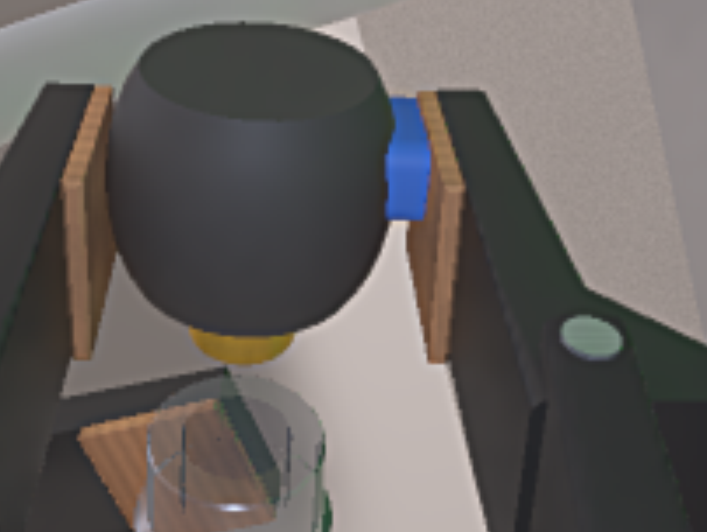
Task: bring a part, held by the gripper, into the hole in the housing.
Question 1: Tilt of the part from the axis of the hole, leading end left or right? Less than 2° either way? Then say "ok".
ok

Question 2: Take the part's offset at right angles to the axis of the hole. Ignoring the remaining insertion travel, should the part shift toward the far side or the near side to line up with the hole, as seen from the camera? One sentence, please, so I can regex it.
It should shift toward the near side.

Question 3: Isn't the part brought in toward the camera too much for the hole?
No

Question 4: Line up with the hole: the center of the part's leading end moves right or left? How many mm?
Left, 0.2 mm

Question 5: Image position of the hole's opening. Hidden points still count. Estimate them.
[236, 435]

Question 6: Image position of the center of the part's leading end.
[242, 330]

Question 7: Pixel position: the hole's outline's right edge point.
[291, 436]

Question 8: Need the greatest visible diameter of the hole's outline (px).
110 px

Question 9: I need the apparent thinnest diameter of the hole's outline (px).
82 px

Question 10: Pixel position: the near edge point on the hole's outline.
[235, 478]

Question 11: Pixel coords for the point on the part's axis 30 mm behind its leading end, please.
[255, 118]

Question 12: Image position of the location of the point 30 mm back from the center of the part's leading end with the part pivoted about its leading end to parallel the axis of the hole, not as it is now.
[249, 119]

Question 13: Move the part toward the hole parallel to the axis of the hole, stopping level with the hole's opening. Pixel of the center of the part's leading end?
[239, 408]
